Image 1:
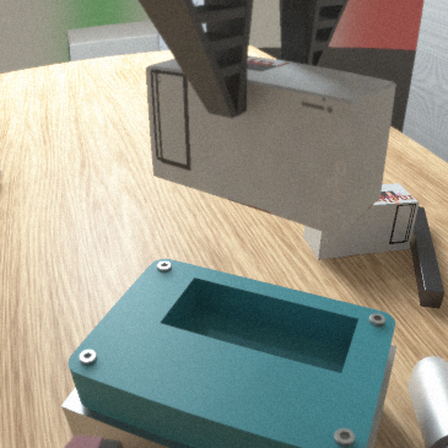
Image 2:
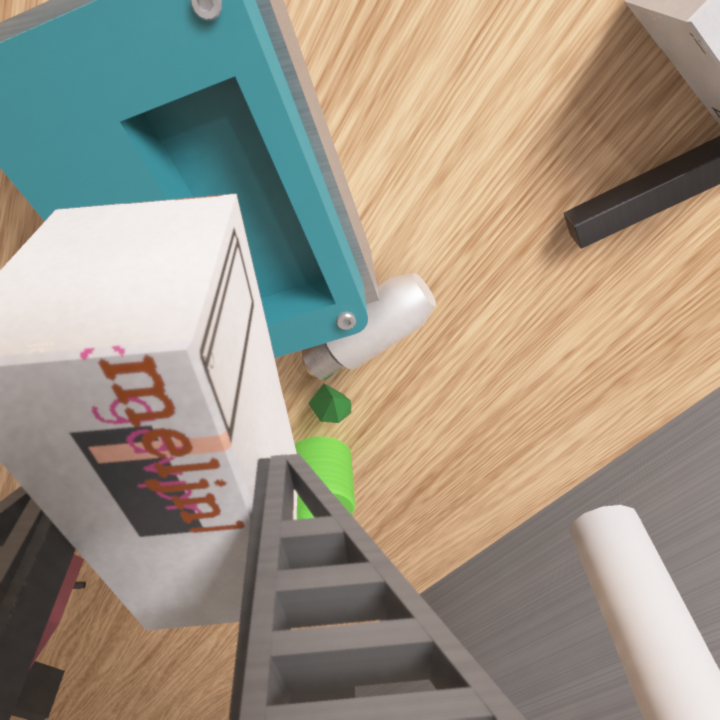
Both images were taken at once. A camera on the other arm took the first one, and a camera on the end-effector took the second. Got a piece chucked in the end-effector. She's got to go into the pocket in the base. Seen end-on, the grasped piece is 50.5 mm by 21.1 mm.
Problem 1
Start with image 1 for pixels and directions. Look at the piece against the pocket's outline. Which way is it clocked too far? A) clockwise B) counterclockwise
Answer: A
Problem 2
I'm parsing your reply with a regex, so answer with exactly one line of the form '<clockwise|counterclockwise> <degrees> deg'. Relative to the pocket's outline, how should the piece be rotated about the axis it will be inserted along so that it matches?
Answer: counterclockwise 14 deg
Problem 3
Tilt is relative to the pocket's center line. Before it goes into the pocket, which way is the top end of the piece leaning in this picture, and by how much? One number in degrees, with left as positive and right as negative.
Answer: 2°
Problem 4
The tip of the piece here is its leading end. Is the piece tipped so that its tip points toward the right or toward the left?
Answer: Its tip points toward the right.
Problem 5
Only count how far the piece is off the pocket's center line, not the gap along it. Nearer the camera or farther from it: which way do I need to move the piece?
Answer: Farther from it.
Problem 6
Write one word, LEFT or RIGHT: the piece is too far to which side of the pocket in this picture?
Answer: LEFT
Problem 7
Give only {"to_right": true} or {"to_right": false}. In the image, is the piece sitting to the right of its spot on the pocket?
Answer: {"to_right": false}
